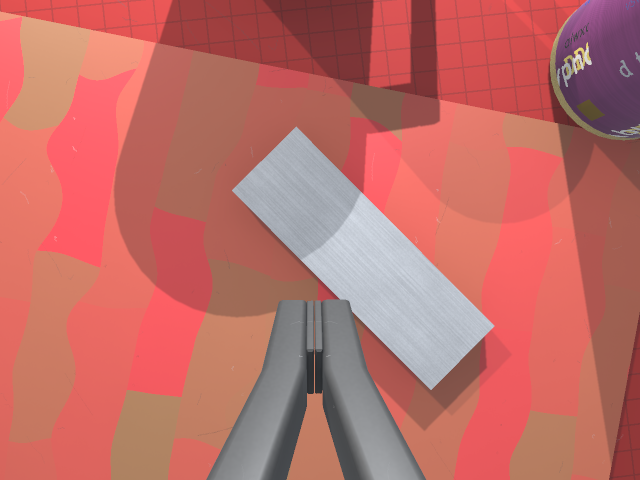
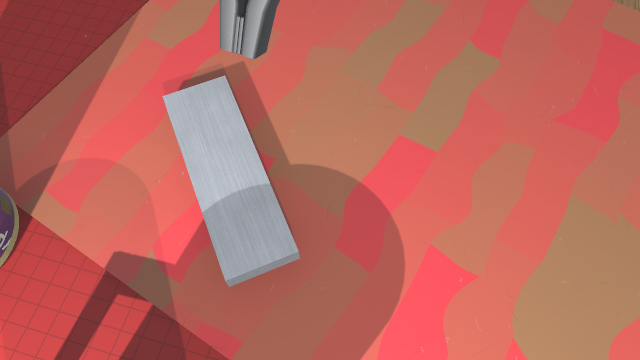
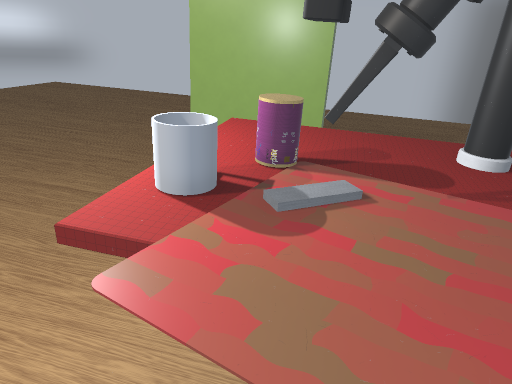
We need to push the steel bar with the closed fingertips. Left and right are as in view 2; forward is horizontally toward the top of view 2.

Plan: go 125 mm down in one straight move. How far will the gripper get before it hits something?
About 100 mm
